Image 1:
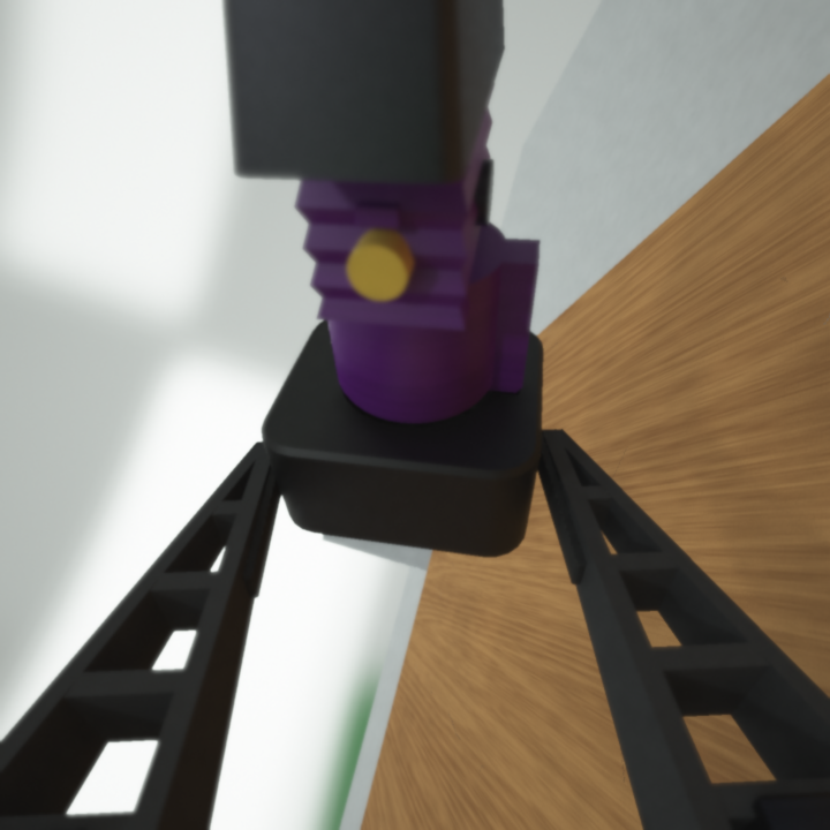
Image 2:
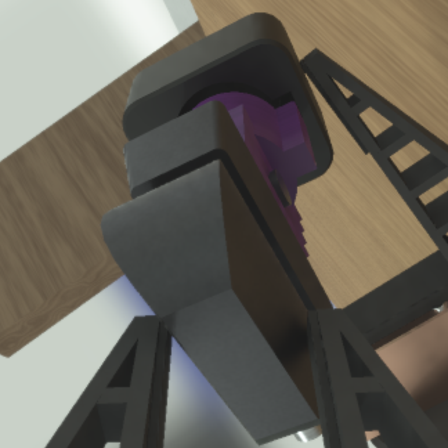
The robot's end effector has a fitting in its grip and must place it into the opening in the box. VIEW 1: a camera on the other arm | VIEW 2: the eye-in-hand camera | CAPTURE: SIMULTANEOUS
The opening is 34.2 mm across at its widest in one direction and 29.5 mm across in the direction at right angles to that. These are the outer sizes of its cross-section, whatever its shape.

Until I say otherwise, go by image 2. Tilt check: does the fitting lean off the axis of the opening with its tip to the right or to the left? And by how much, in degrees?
0 degrees
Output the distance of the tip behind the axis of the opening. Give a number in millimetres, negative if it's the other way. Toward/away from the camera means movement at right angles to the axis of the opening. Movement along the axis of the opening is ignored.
+1.2
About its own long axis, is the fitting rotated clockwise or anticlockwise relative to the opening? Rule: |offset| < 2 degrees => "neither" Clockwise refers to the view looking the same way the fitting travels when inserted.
neither
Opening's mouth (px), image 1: (417, 372)
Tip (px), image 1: (417, 370)
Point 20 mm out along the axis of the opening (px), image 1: (412, 277)
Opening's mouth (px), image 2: (230, 136)
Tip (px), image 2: (234, 143)
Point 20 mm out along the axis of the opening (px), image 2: (231, 171)
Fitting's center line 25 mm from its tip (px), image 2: (236, 190)
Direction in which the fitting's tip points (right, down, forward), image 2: [-0.05, -0.62, 0.78]
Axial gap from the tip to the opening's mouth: 1.7 mm
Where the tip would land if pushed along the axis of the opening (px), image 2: (233, 140)
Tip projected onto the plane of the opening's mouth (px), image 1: (417, 377)
